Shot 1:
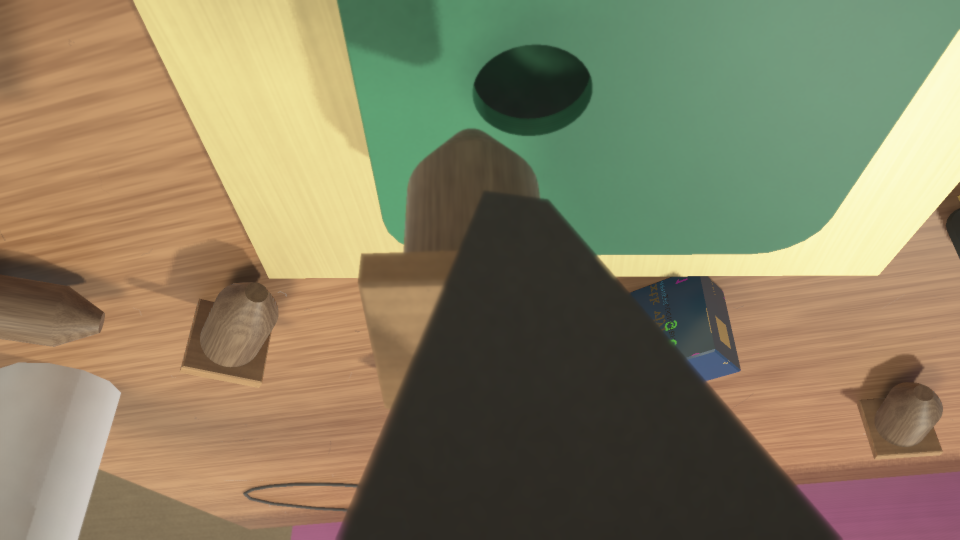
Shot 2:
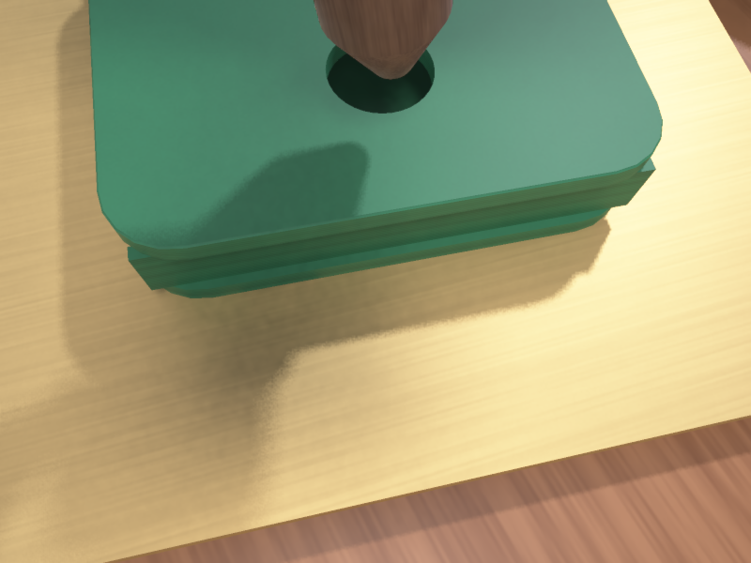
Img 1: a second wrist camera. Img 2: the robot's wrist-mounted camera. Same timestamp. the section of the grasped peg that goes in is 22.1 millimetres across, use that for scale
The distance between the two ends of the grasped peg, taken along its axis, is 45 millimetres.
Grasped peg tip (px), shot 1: (471, 145)
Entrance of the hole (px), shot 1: (532, 93)
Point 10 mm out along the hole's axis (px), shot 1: (534, 131)
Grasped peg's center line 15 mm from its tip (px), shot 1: (473, 201)
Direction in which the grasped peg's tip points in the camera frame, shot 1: [-0.03, -0.74, 0.67]
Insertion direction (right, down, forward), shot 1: [0.00, -0.84, 0.55]
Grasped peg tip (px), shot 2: (392, 62)
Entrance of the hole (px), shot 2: (380, 69)
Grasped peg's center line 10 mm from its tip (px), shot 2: (386, 19)
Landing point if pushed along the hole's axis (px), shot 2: (388, 113)
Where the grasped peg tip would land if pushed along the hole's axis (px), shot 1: (471, 90)
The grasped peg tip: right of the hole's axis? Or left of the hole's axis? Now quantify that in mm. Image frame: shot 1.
Left, 11.6 mm
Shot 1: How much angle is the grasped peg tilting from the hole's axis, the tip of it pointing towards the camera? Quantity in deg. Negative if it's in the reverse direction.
-9
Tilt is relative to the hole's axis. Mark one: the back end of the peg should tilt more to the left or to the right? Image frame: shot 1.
left
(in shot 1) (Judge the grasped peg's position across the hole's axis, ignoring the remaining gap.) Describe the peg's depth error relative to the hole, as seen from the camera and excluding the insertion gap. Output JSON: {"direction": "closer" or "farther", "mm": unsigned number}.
{"direction": "closer", "mm": 1.3}
